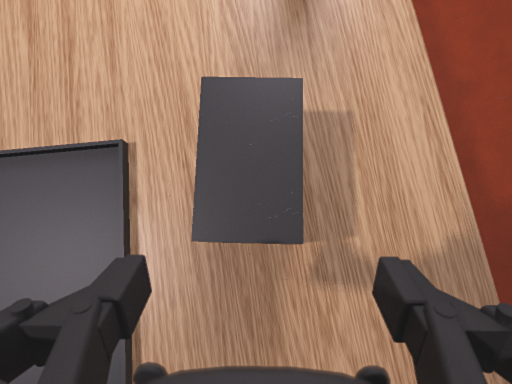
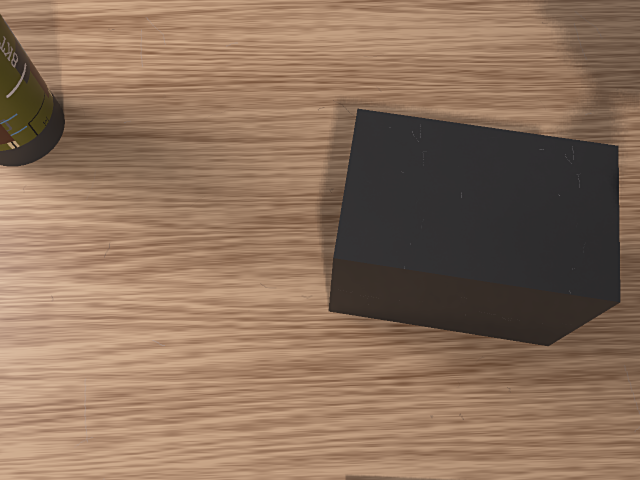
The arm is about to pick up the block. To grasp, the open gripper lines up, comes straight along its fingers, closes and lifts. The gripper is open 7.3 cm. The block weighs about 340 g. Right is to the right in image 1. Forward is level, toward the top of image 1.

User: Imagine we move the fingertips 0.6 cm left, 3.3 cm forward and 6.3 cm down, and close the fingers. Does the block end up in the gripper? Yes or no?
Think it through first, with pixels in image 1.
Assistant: Open fingertips: (183, 200) and (316, 200)
Their height above the table: 6.5 cm
Way in: clear.
The fingers overlap it by 0.8 cm from their tips.
Width at the pads: 5.8 cm
Once gripped, the pads press on it head-on.
Weight: about 340 g
Center of mass: (251, 170)
The pads can hold that.
Answer: Yes
